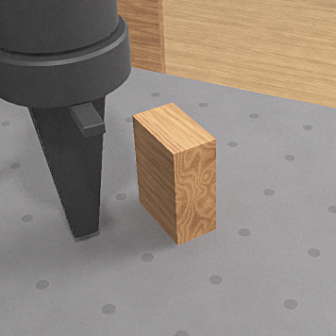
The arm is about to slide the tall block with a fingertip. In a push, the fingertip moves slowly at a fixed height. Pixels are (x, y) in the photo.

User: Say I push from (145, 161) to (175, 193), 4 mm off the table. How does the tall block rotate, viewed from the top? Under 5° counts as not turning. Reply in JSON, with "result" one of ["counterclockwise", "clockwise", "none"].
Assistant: {"result": "clockwise"}
